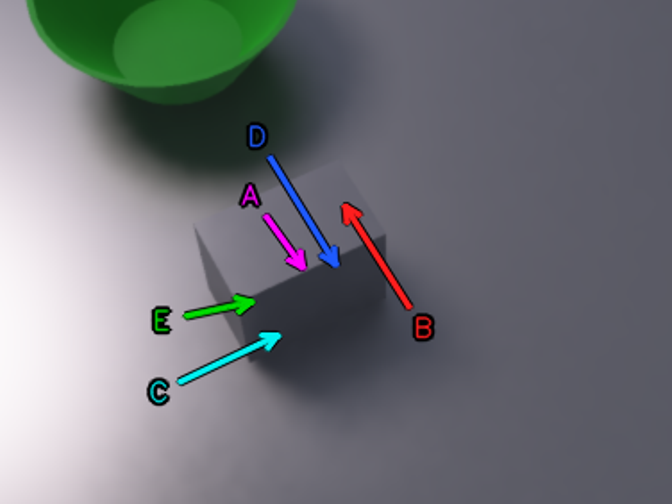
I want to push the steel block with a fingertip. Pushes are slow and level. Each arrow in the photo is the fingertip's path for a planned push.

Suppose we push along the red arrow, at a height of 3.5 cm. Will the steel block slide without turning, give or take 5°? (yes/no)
no
